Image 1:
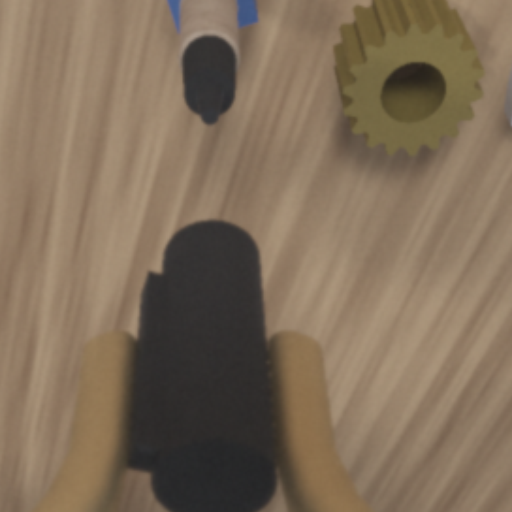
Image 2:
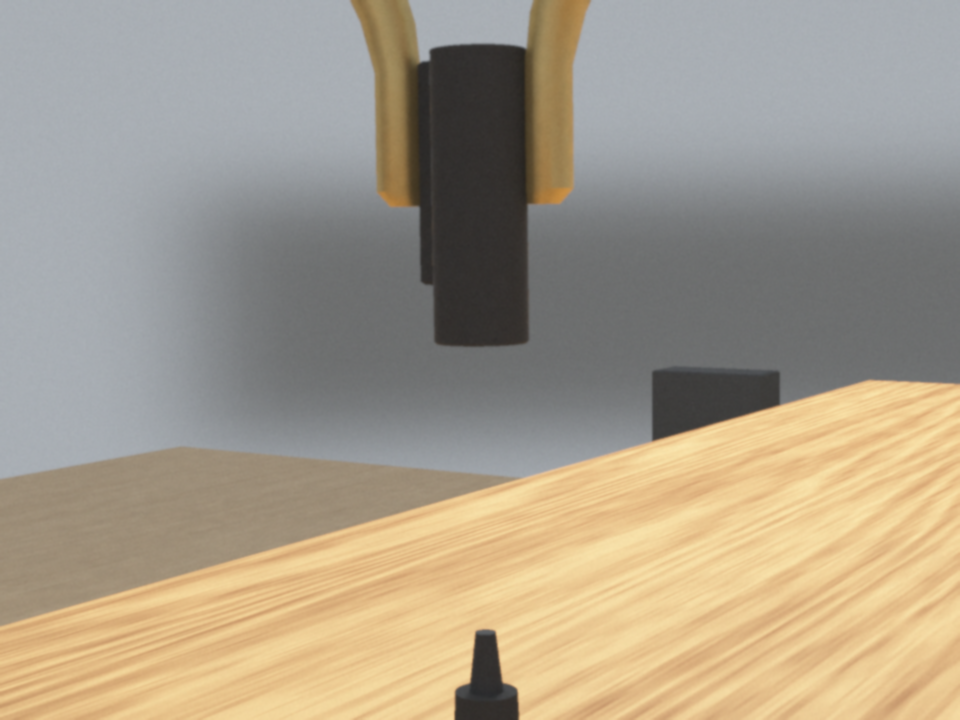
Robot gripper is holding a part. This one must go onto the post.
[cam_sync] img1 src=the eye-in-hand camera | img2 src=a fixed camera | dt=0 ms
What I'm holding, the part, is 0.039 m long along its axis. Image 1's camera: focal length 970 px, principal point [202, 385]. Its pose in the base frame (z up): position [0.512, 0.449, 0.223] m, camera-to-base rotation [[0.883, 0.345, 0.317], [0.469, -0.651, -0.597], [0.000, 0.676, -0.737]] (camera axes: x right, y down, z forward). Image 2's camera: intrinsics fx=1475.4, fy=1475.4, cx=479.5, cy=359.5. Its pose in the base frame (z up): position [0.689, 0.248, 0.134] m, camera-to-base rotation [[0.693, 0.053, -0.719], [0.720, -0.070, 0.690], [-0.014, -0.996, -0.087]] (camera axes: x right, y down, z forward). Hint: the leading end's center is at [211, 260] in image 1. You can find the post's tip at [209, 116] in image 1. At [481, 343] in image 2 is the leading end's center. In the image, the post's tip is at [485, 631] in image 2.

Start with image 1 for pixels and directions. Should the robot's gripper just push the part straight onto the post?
Yes. It's lined up and straight, so slide it straight on.
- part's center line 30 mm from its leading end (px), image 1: [213, 422]
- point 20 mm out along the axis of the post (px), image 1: [210, 182]
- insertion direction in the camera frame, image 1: [0.00, -0.68, 0.74]
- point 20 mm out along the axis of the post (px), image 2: [483, 486]
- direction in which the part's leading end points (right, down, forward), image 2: [0.01, 1.00, 0.09]
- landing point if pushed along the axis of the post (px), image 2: [485, 631]
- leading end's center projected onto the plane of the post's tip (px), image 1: [209, 116]
